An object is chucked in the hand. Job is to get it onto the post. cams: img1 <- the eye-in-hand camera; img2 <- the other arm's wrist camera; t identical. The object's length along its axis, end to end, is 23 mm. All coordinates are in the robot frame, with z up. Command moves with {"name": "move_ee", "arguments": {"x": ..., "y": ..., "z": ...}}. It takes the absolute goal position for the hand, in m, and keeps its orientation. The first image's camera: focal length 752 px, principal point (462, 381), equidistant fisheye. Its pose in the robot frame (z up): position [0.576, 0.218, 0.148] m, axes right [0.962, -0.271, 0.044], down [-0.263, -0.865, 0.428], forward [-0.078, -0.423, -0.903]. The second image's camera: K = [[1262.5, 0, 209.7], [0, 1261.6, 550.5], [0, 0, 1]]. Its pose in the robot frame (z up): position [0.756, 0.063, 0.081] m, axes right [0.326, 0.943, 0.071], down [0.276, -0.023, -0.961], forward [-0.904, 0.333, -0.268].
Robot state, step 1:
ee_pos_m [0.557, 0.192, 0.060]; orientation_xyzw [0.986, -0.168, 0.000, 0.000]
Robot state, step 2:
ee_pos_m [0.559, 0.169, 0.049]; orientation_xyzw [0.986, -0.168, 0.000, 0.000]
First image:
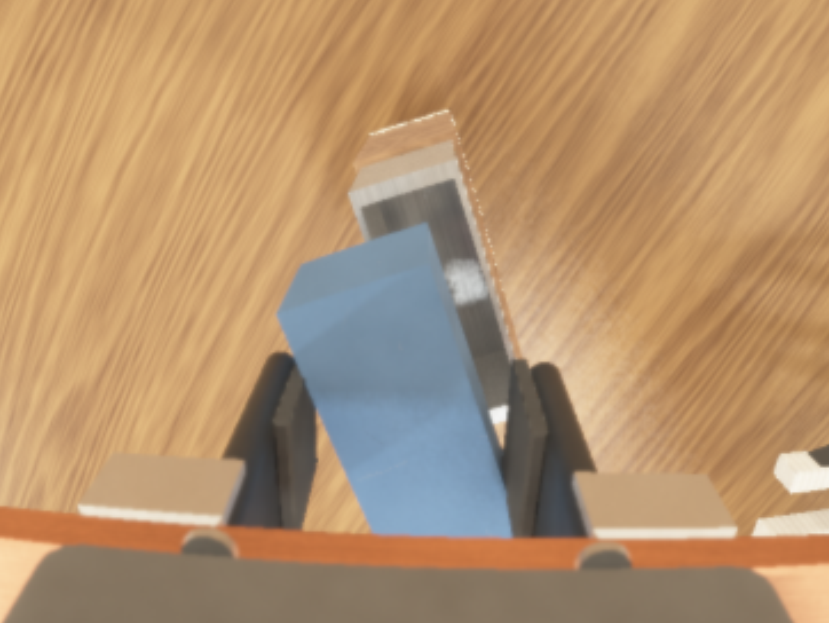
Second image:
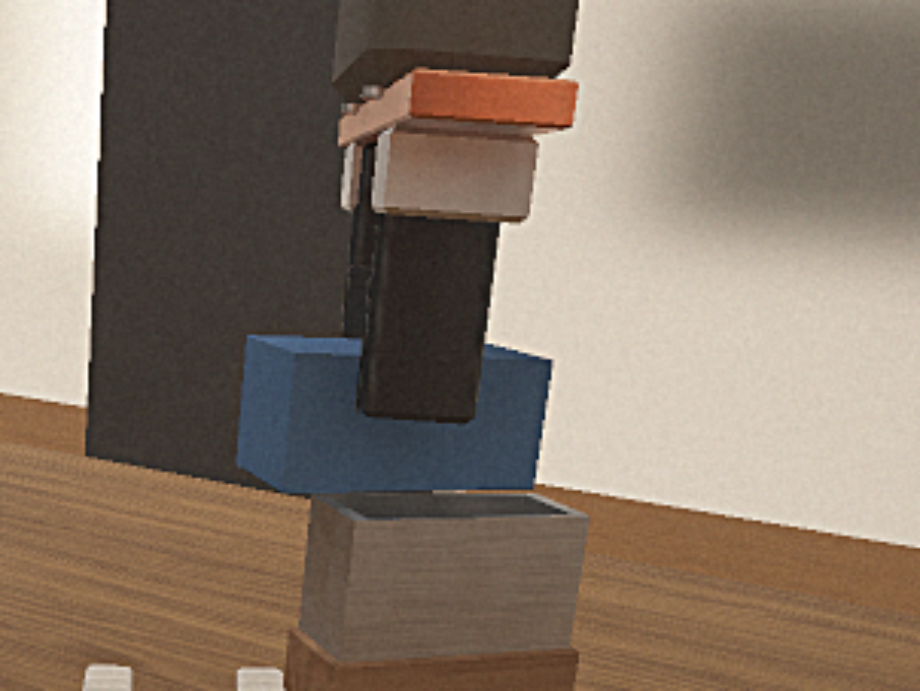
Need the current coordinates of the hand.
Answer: [0.559, 0.169, 0.049]

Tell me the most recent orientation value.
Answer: [0.986, -0.168, 0.000, 0.000]
